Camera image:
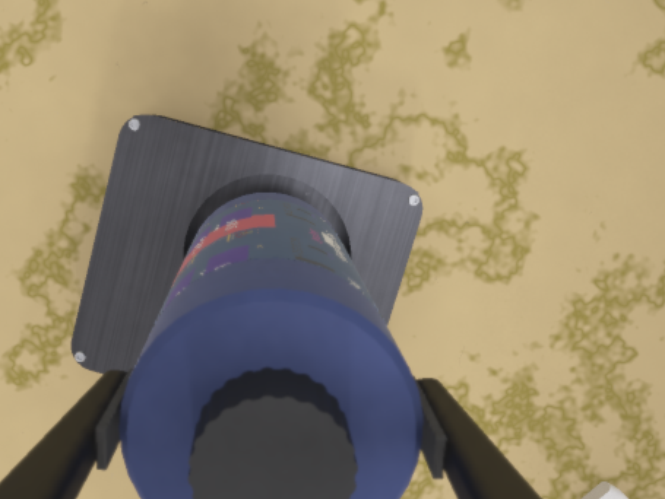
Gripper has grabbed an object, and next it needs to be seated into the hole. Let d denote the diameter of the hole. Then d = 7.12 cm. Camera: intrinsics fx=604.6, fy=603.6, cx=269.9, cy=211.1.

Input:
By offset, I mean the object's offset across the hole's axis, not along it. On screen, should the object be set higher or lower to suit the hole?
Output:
higher

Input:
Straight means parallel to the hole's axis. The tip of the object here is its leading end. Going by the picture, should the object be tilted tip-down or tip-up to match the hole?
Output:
tip-down

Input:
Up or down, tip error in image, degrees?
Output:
Up 2°
